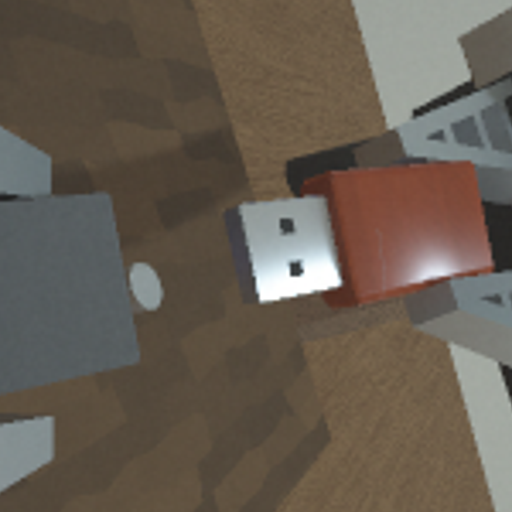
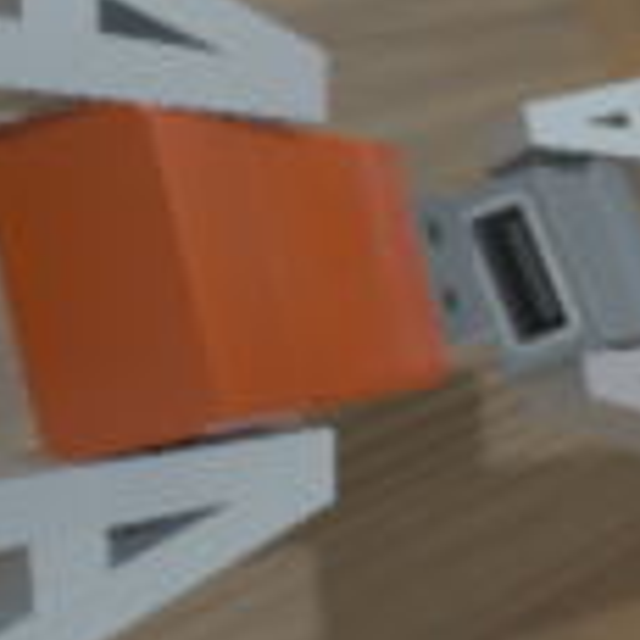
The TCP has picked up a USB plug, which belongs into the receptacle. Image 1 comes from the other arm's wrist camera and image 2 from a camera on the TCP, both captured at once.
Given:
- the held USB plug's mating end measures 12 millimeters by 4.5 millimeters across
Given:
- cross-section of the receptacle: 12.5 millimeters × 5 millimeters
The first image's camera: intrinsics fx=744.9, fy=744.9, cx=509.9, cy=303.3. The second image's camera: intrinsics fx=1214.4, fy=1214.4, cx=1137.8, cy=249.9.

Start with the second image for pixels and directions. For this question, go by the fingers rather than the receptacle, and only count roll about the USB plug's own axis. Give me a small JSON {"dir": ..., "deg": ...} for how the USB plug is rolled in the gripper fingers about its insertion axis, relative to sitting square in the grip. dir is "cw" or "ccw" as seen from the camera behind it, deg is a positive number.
{"dir": "ccw", "deg": 12}

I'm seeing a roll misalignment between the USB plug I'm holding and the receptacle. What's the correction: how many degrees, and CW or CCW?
9° CCW

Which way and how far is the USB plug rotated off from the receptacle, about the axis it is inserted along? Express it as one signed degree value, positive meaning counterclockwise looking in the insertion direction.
-9°

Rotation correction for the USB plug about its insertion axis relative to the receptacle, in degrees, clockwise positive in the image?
-9

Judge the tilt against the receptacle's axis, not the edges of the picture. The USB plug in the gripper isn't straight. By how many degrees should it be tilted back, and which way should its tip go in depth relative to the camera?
2°, tip away from the camera

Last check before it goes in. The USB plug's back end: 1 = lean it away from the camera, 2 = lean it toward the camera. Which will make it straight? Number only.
2
